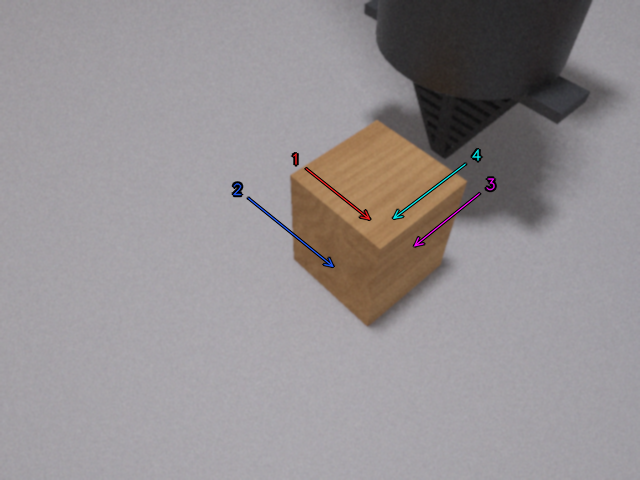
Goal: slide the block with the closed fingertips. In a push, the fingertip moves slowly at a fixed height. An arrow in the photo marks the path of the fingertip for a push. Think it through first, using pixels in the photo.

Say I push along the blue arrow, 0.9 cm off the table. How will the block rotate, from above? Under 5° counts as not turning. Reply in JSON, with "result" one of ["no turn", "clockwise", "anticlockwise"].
Center of mass: [372, 224]
Path: [248, 198] to [332, 266]
Looking along the push, its line passes 1.8 cm right of the center of mass.
Pushing on the right turns it counterclockwise.
Answer: {"result": "anticlockwise"}
